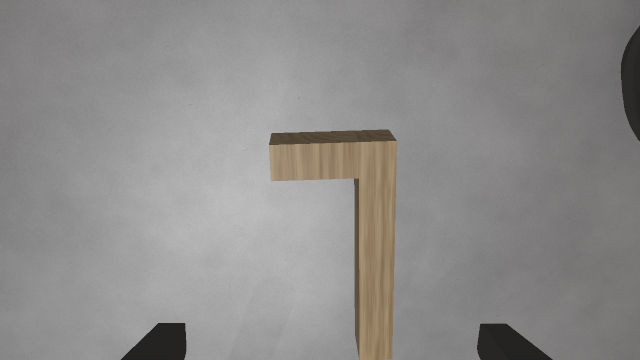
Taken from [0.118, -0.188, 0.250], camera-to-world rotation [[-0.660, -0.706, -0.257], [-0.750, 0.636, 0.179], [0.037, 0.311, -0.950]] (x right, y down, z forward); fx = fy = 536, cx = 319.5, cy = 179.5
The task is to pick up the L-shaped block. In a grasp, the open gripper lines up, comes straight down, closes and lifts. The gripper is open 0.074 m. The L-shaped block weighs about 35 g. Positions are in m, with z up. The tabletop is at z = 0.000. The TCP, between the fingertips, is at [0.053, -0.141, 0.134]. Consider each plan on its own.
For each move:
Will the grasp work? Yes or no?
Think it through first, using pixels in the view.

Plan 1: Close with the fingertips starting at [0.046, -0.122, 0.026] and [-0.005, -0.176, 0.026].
Open fingertips: [298, 231] and [459, 233]
Their height above the table: 0.026 m
Way in: clear.
Between the pads: nothing. They close 0.003 m short of it.
Answer: No

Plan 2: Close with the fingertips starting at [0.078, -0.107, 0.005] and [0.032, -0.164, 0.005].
Open fingertips: [229, 187] and [383, 180]
Their height above the table: 0.005 m
Way in: a finger hits the L-shaped block at [395, 183].
Answer: No

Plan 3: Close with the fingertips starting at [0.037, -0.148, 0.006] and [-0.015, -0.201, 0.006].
Open fingertips: [350, 193] and [500, 199]
Their height above the table: 0.006 m
Way in: clear.
The fingers overlap it by 0.017 m from their tips.
Width at the pads: 0.019 m
Once gripped, the pads press on it head-on.
Weight: about 35 g
Center of mass: [358, 225], 0.015 m horizontally from the middle of where it's gripped
The pads can hold that.
Answer: Yes
